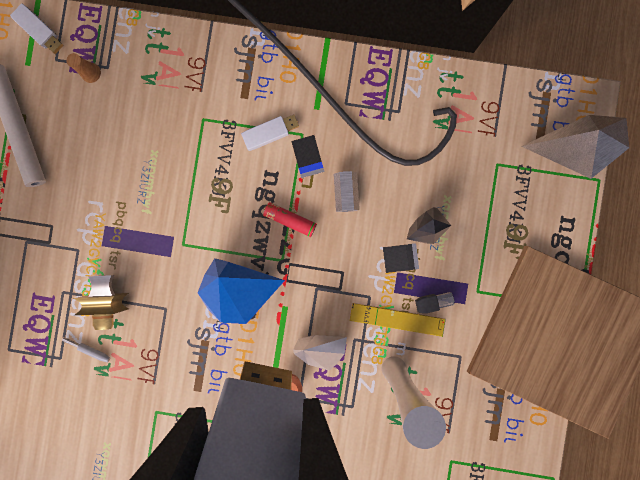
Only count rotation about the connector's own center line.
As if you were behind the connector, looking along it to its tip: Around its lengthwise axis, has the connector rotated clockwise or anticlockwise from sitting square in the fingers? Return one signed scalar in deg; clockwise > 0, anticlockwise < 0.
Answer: +19
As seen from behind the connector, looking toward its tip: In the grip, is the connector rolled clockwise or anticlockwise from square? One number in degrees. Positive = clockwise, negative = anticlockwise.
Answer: +19
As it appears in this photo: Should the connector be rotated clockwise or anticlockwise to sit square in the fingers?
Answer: anticlockwise
